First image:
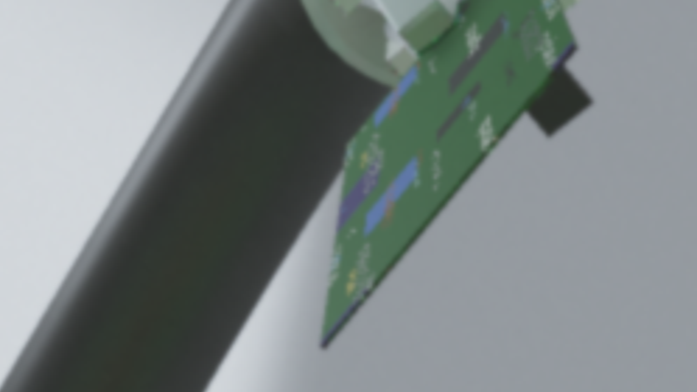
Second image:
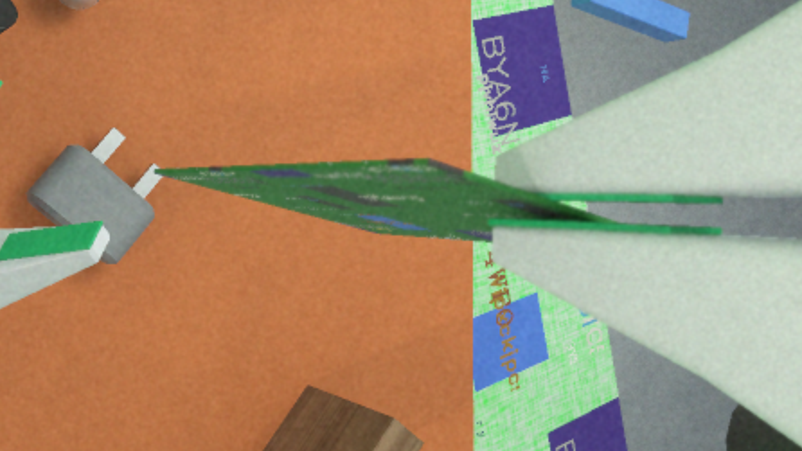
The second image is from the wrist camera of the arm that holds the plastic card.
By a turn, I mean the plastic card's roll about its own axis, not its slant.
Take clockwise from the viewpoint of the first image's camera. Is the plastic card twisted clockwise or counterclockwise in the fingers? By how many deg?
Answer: counterclockwise, 12°
